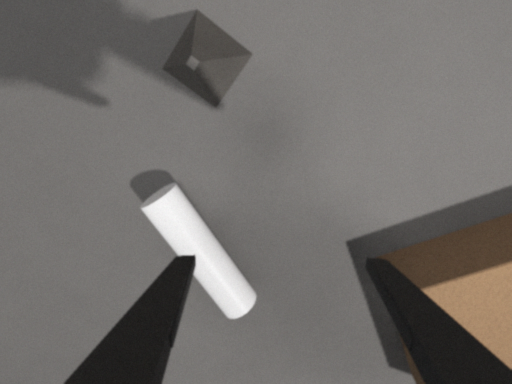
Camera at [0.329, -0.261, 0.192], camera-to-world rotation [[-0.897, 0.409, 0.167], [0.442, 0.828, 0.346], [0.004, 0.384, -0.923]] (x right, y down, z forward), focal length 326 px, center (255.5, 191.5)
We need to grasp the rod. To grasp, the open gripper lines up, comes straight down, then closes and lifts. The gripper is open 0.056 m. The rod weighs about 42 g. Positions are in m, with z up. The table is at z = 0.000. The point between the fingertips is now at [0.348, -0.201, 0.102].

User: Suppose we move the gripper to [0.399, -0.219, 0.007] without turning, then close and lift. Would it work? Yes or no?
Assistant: No
